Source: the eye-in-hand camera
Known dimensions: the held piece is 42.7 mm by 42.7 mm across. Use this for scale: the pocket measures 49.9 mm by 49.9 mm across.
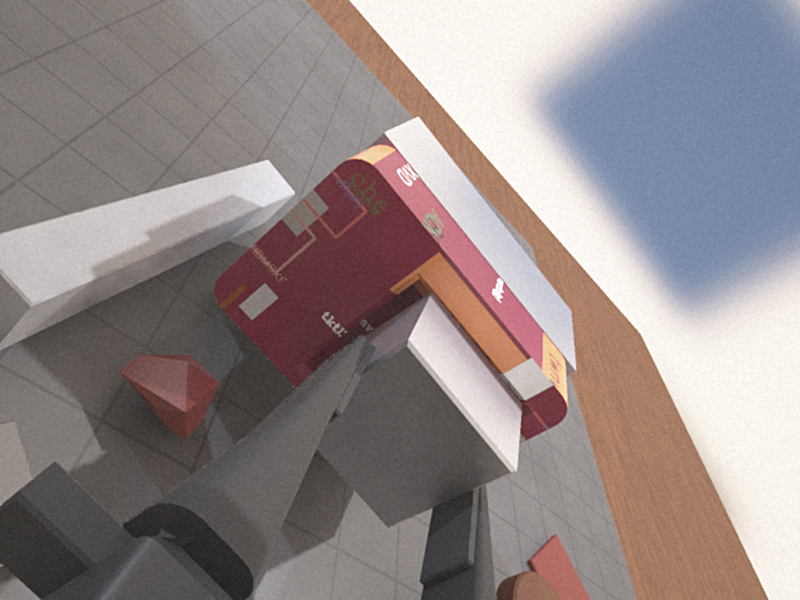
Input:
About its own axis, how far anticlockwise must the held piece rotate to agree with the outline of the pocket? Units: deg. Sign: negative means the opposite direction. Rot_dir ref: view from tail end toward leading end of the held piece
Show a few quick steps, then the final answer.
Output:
Across its leading end, its midline runs from (379, 329) to (462, 429)
Matched to the pocket, that would run from (378, 330) to (463, 428)
So it's rolled about 1° clockwise
Answer: 1

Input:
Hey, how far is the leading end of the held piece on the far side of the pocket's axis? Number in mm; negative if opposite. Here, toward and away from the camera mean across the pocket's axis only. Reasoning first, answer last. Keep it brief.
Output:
Leading end at (421, 380), pocket at (408, 387)
Gap along the axis ≈ 0.1 mm
Pushed straight in, it lands at (421, 380)
Its miss has a component of 11.5 px nearer to the camera
Scale that way ≈ 2.72 px/mm
Offset = 11.5 / 2.72 = 4.2 mm
Answer: -4.2

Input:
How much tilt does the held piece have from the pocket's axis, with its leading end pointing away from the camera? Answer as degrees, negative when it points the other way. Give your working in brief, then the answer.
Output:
Leading end at (421, 380)
30 mm back along its center line: (397, 443)
If it were straight, that would be at (397, 443)
The difference has a component of 0.0 px nearer to the camera
At about 3.06 px/mm, that's 0.0 / 3.06 = 0.0 mm
Its tail end leans asin(0.0 / 30) = 0° that way
Answer: 0

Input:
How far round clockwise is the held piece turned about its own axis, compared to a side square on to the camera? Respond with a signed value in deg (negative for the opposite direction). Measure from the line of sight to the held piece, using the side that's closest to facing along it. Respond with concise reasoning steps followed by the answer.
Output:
Across its leading end, its midline runs from (379, 329) to (462, 429)
Square to the camera, that would run from (359, 355) to (485, 406)
So it's rolled about 33° clockwise
Answer: 33

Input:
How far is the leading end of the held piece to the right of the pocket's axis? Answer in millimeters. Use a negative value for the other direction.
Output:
2.9

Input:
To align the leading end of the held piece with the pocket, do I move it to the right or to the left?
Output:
Left
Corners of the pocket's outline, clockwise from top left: (301, 366), (417, 281), (525, 410), (401, 475)
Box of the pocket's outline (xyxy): [301, 281, 525, 475]
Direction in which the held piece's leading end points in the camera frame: [0.24, -0.40, 0.89]
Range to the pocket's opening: 16.9 cm
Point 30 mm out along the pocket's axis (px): (382, 450)
